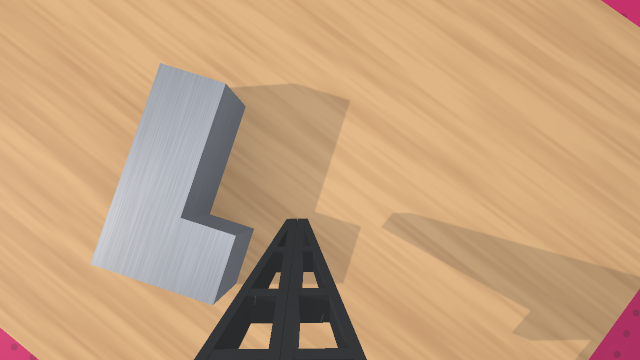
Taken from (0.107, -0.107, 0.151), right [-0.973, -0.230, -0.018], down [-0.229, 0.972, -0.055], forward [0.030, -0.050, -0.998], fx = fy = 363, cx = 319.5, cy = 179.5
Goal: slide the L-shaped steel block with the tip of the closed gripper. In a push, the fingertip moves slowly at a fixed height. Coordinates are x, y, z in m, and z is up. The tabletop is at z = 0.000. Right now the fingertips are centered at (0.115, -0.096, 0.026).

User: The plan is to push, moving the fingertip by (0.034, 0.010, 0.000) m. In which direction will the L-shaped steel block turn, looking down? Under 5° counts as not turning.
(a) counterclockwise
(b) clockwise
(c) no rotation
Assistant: b

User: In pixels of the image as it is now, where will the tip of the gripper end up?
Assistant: (193, 231)

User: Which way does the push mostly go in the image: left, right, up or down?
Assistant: left

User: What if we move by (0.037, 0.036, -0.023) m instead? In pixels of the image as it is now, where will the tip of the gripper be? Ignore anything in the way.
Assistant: (191, 288)

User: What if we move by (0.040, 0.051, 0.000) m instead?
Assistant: (147, 347)

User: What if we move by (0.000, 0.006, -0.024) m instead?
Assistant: (298, 237)

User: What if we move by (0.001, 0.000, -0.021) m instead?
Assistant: (298, 221)
